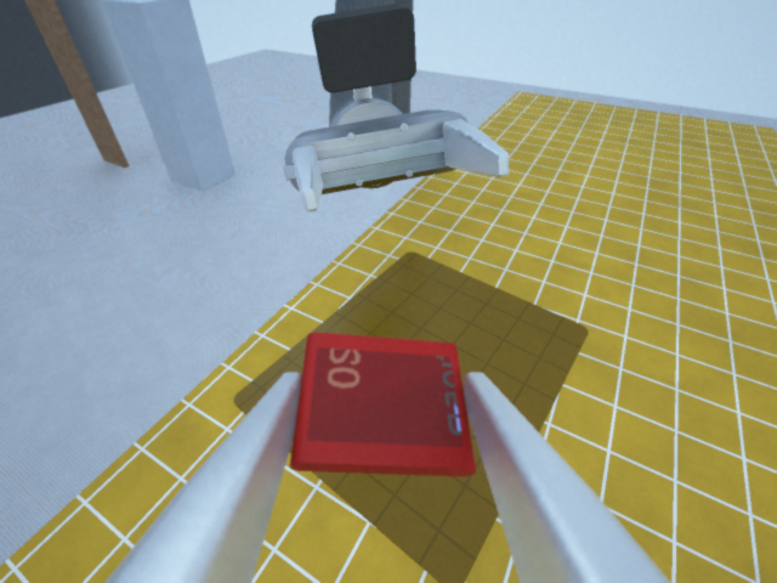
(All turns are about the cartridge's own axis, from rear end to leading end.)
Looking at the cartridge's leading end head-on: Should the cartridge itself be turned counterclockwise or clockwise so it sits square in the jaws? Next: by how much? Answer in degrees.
9 degrees clockwise
